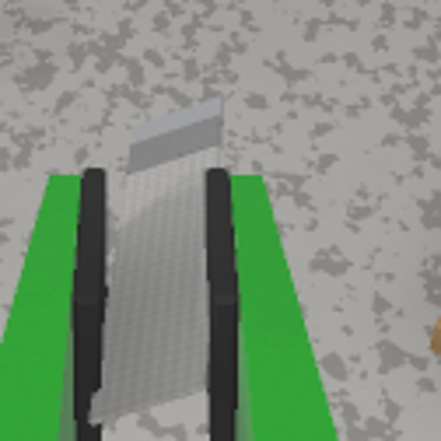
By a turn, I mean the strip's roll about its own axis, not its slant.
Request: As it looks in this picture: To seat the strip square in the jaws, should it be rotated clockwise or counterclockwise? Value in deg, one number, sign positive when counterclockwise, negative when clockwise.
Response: -23
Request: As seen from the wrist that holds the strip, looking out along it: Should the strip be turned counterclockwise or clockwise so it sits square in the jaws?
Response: Clockwise
